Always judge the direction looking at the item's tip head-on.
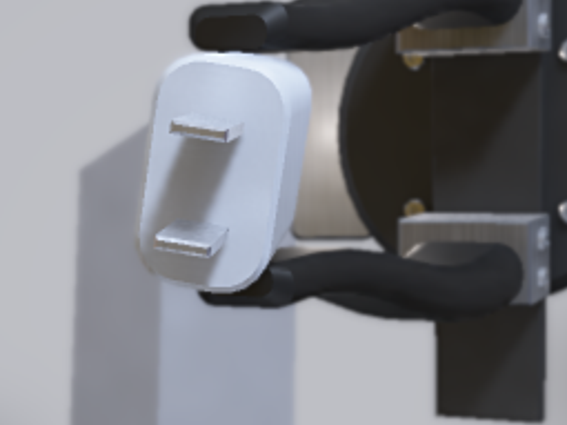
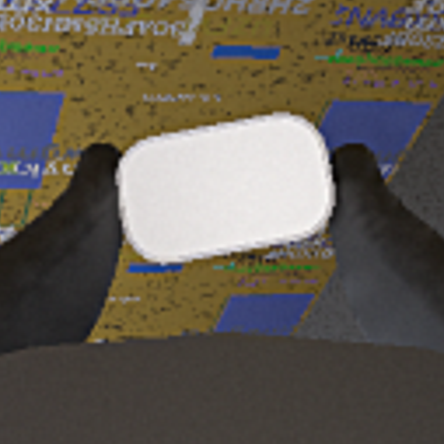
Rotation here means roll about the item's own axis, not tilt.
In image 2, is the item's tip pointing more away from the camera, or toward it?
away

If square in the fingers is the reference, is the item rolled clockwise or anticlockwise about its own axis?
clockwise
